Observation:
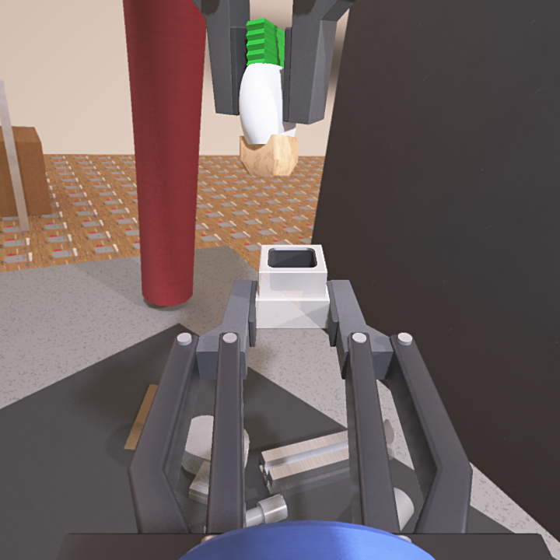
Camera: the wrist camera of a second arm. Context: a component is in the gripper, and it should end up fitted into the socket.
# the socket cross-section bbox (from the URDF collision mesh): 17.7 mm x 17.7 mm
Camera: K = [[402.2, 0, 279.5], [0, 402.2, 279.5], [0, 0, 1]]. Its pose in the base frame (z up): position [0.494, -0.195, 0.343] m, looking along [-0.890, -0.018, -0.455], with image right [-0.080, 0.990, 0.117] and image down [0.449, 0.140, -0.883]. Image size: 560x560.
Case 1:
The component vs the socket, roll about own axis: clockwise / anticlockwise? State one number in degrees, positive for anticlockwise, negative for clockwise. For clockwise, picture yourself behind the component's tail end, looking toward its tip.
-28

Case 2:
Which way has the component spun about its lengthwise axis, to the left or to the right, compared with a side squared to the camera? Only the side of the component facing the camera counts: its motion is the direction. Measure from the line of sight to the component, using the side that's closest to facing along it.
left

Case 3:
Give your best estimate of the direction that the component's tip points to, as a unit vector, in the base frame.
[0.21, 0.13, -0.97]

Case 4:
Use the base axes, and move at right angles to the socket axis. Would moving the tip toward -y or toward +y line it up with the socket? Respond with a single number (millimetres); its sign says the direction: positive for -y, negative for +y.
-9

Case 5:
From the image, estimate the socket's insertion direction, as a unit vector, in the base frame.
[-0.03, 0.11, -0.99]

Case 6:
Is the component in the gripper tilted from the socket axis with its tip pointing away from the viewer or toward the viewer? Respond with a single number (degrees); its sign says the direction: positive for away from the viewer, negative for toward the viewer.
-14

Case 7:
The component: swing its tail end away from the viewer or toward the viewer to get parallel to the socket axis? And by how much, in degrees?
14° toward

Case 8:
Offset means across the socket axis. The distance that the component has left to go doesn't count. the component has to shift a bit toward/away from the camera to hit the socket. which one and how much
toward, 4 mm

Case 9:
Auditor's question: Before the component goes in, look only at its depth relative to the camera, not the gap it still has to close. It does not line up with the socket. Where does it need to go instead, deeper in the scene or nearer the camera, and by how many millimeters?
Nearer the camera, 4 mm
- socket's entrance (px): x=292, y=257
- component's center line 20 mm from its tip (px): x=269, y=117
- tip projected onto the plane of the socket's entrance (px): x=270, y=252
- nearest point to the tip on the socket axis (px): x=293, y=178
